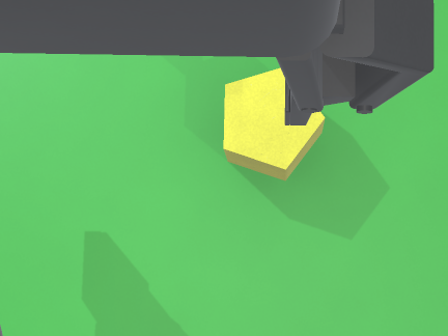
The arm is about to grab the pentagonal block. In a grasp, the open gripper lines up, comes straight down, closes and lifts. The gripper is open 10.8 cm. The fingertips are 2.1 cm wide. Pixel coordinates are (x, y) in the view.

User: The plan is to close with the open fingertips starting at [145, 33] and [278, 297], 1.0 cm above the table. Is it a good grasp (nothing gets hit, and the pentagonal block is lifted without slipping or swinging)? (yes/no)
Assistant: no
